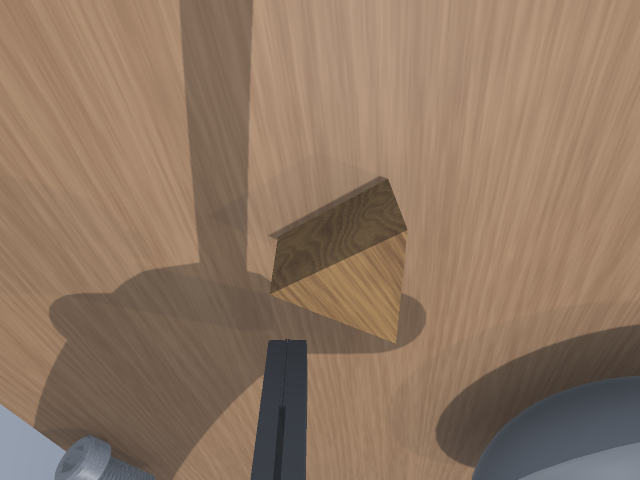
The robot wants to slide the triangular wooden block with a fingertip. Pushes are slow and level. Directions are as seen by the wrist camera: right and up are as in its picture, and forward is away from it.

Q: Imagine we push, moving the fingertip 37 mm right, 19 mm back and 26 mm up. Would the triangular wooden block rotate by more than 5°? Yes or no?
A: Yes
